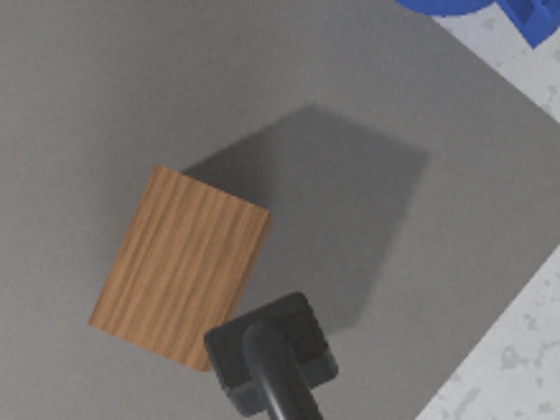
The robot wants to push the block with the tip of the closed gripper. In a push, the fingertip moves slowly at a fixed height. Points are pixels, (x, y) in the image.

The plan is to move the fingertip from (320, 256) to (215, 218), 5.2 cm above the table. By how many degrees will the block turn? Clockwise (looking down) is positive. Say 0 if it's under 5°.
-30
